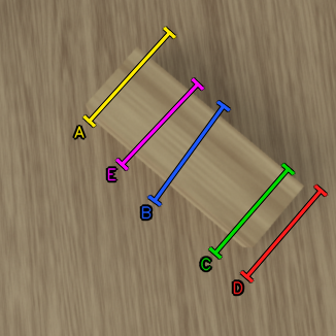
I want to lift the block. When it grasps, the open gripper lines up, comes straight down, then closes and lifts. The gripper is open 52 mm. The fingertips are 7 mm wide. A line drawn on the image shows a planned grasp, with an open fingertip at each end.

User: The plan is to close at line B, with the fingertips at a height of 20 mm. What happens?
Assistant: It's held firmly, and lifts cleanly.
